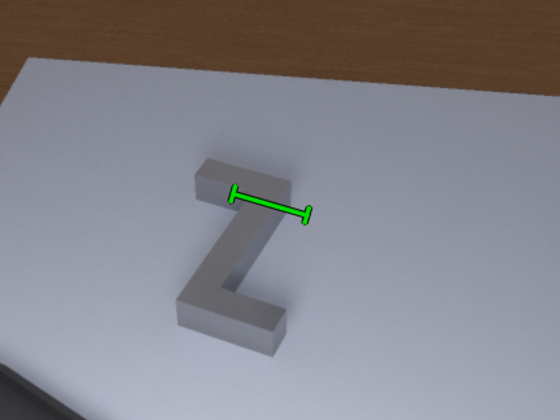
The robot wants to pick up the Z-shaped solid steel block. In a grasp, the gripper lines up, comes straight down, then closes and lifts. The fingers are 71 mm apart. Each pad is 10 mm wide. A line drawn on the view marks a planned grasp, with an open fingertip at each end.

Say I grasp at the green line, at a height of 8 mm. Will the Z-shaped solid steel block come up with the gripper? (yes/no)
no
